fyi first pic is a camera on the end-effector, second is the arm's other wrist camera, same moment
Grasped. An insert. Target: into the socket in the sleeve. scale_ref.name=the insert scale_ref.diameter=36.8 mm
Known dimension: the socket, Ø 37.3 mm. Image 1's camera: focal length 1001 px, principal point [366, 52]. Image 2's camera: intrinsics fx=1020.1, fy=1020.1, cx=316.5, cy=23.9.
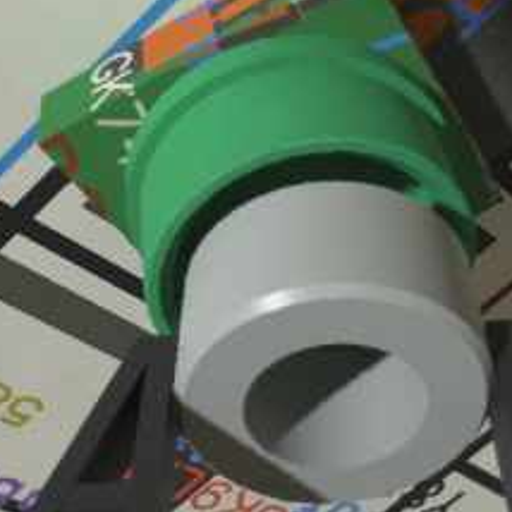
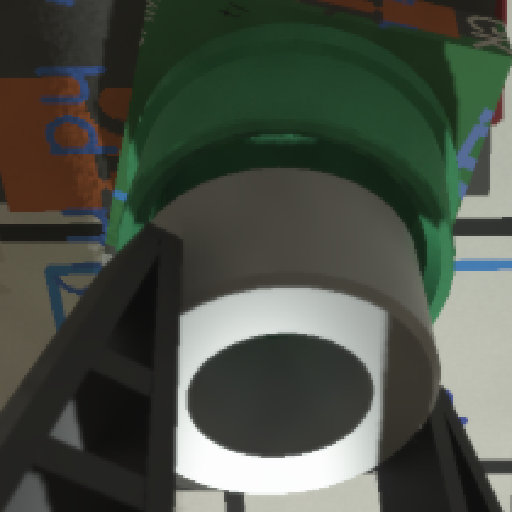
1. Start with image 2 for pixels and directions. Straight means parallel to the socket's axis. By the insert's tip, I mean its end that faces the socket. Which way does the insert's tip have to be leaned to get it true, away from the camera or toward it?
Away
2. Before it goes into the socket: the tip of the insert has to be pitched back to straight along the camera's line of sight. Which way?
Away from the lens
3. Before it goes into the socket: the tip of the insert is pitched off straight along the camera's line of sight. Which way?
Toward the lens
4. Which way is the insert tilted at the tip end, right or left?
Left
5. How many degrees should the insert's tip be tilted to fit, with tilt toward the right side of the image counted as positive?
7°
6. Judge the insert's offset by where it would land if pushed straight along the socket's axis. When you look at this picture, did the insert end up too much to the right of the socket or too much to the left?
left
